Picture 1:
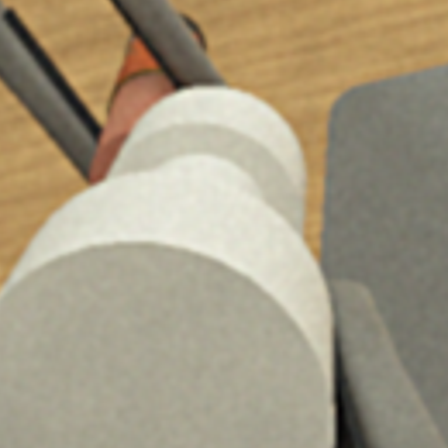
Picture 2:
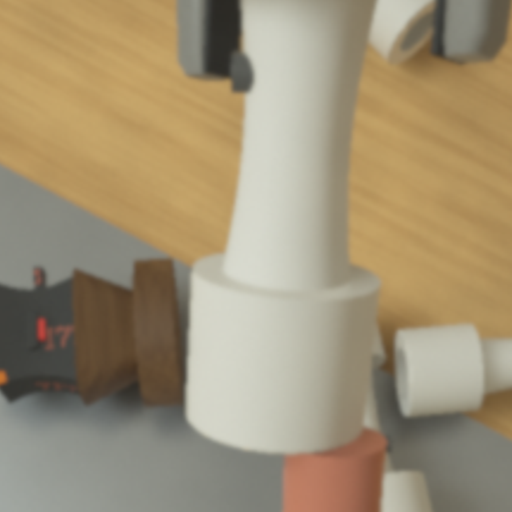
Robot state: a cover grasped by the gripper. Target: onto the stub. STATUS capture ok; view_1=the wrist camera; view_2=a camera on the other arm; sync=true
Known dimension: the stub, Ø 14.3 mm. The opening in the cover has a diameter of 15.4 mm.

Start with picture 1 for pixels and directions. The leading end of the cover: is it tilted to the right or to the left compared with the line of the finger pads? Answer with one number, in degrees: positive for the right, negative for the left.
9

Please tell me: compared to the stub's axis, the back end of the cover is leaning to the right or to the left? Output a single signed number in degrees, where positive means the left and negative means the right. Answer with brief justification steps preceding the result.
Leading end at (212, 177)
50 mm back along its center line: (176, 302)
If it were straight, that would be at (208, 303)
The difference has a component of 31.9 px to the left
At about 9.48 px/mm, that's 31.9 / 9.48 = 3.4 mm
Its back end leans asin(3.4 / 50) = 4° that way, so its leading end points to the right
Answer: 4

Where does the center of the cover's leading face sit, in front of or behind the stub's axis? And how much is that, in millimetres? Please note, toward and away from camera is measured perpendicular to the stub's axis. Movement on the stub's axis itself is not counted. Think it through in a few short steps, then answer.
Picture 1: leading end at (212, 177), stub at (140, 180)
Picture 2: leading end at (275, 418), stub at (335, 438)
Let g be the gap along the axis, d the offset away from picture 1's camera, and s the offset to the right in picture 1
s ≈ 9.8 mm
In picture 1 it looks -2.4 mm out along the axis: 0.27 g + 0.96 d - 0.08 s = -2.4
In picture 2 it looks 2.6 mm out along the axis: 0.94 g + 0.27 d + 0.22 s = 2.6
Solving: g = 1.0 mm, d = -2.0 mm
Answer: In front, 2.0 mm
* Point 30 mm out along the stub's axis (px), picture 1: (126, 247)
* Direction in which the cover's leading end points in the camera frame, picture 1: [0.16, -0.18, 0.97]
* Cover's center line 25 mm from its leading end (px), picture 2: (289, 245)
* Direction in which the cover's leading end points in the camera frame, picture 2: [-0.07, 0.90, 0.43]
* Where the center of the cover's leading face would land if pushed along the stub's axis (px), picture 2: (274, 424)
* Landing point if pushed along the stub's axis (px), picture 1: (212, 175)

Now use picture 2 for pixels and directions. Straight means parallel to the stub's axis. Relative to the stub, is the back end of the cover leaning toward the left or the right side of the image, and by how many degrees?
Toward the right side, 3 degrees
